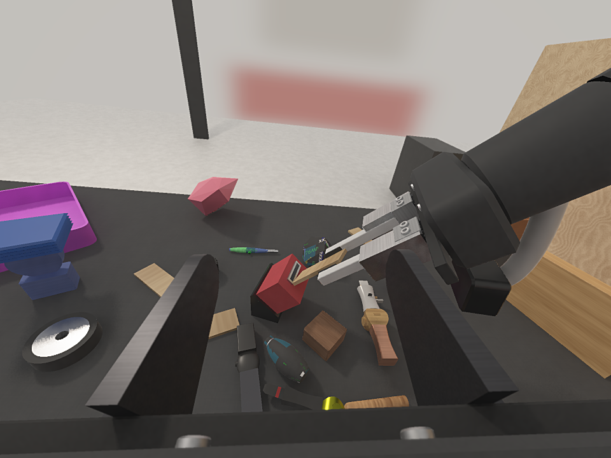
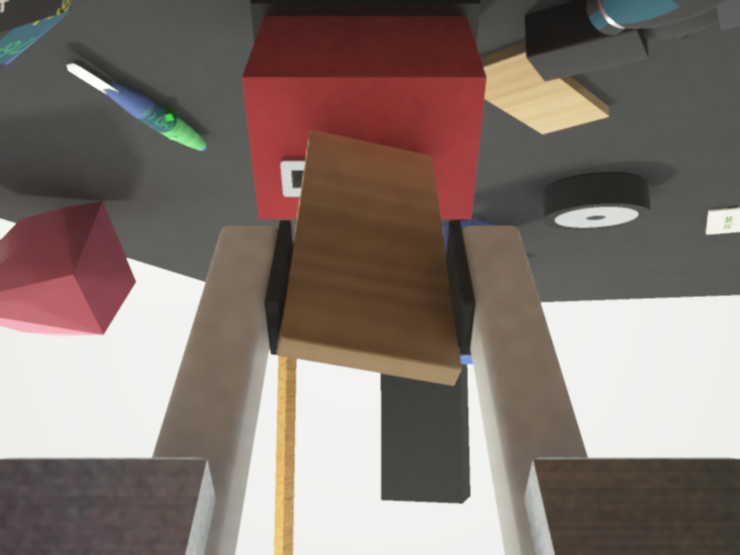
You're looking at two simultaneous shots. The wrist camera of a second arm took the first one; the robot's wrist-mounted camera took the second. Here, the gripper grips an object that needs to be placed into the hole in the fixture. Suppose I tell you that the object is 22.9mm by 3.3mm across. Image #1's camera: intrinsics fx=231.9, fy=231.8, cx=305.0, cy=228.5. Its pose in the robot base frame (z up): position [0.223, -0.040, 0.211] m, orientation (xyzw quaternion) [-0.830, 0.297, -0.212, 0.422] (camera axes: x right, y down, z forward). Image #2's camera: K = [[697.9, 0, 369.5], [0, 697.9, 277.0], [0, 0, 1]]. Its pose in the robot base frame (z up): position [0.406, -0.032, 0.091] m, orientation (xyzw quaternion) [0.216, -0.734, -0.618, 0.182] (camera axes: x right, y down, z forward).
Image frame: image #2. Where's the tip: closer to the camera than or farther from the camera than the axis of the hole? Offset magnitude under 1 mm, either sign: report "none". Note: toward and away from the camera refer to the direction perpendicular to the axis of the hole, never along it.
closer
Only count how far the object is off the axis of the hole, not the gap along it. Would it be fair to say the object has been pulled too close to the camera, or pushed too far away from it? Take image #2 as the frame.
pulled
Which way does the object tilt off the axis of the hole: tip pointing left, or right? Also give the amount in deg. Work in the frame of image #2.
0°
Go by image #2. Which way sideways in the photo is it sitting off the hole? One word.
right
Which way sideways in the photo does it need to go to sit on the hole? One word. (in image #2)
left
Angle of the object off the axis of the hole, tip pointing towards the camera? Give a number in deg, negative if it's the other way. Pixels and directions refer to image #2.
0
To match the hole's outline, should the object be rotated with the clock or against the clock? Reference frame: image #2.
against
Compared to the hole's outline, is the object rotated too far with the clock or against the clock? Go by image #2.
with
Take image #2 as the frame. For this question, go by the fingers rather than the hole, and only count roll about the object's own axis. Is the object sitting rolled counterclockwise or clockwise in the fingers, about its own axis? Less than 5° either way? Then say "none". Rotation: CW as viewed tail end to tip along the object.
clockwise
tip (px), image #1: [298, 278]
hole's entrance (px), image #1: [294, 271]
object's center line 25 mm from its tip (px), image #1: [317, 268]
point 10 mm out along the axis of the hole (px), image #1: [302, 267]
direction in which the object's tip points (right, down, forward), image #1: [-0.71, 0.47, 0.52]
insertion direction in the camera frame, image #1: [-0.71, 0.47, 0.52]
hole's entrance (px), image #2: [353, 179]
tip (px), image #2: [369, 150]
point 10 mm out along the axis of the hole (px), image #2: [352, 208]
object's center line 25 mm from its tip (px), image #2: [369, 227]
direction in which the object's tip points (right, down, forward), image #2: [0.00, -0.62, 0.78]
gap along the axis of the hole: 0.1 mm
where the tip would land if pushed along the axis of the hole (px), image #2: [369, 149]
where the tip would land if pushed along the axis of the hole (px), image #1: [298, 278]
